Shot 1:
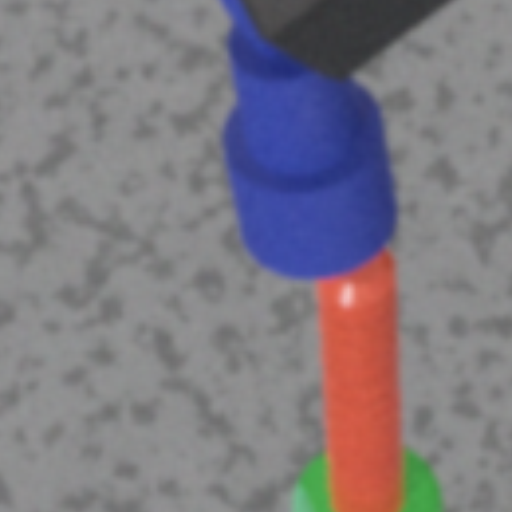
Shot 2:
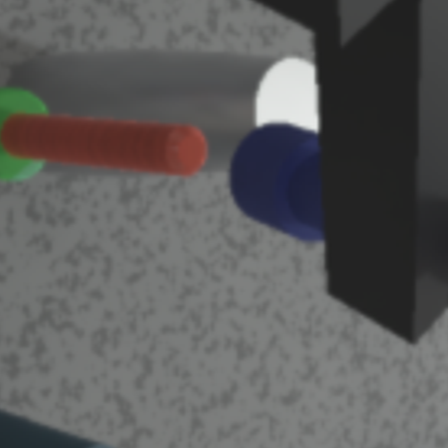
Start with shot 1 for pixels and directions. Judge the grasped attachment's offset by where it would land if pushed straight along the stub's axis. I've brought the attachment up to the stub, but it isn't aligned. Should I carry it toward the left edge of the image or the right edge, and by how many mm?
The right edge, 2.6 mm
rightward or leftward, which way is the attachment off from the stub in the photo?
leftward
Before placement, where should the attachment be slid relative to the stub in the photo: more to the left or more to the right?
It should be slid more to the right.
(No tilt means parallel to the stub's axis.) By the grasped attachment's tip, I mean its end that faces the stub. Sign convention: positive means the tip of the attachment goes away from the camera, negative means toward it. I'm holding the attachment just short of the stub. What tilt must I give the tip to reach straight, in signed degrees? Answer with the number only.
10
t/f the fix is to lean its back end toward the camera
true
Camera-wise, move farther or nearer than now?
Farther
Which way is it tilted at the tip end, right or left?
right
